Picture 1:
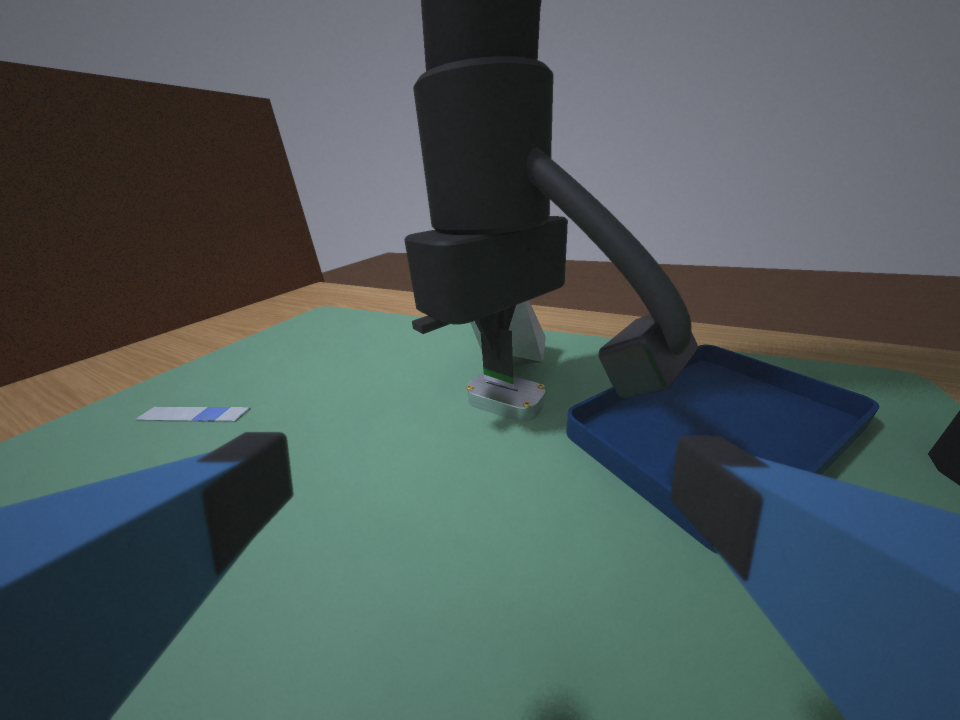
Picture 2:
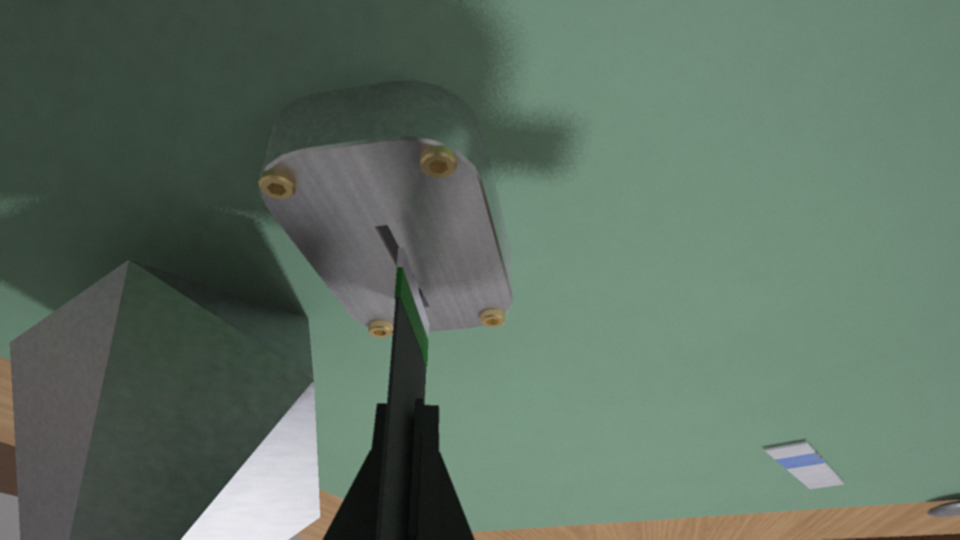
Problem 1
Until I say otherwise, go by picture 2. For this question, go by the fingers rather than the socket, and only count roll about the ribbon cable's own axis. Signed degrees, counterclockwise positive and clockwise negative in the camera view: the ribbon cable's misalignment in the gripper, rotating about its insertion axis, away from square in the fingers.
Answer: 12°
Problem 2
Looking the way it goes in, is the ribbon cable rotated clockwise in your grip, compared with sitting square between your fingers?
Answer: No
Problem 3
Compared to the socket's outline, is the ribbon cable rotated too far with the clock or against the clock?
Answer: with
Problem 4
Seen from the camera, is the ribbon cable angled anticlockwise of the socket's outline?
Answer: No
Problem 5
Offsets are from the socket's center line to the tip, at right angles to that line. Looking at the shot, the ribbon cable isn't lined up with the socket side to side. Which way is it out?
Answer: Right
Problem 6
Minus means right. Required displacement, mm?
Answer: 2 mm
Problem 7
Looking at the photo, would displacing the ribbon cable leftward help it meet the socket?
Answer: Yes
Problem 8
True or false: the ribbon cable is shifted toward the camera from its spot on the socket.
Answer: False
